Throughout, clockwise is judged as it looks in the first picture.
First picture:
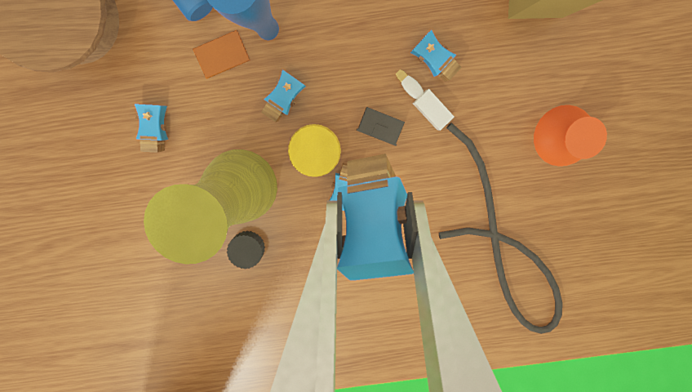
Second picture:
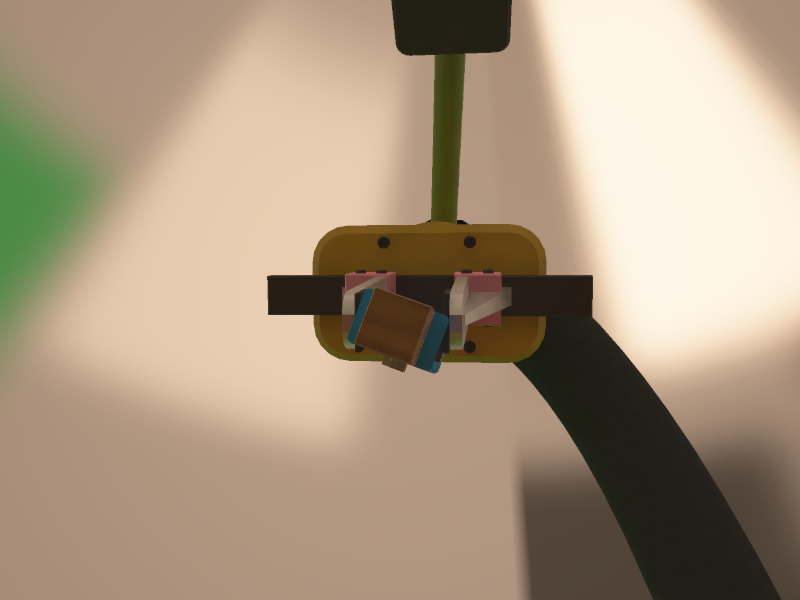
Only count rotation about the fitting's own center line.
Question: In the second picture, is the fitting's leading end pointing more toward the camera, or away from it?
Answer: Toward
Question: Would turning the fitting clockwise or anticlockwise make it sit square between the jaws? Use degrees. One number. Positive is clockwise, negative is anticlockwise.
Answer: 20
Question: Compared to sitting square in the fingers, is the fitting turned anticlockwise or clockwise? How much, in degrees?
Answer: 20° anticlockwise
